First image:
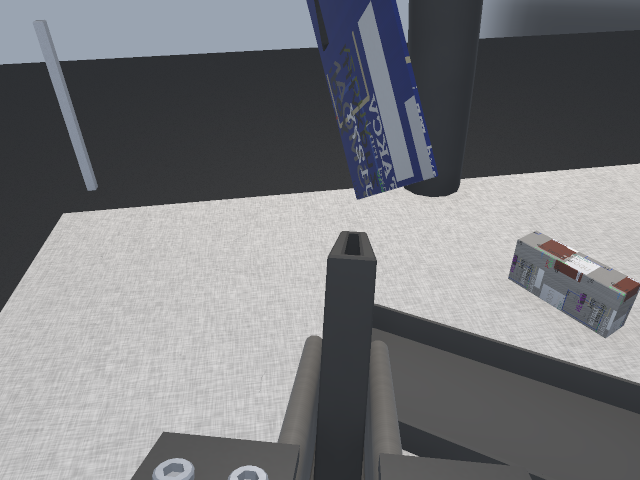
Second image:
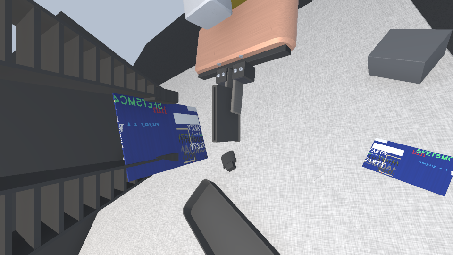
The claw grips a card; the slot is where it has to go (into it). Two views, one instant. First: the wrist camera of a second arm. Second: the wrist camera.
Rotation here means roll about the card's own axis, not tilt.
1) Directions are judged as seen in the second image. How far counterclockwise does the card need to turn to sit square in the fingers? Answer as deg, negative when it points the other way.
-16
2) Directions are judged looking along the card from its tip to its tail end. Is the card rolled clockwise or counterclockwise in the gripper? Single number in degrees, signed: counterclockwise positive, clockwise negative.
-16
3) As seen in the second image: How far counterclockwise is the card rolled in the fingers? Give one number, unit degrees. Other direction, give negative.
16
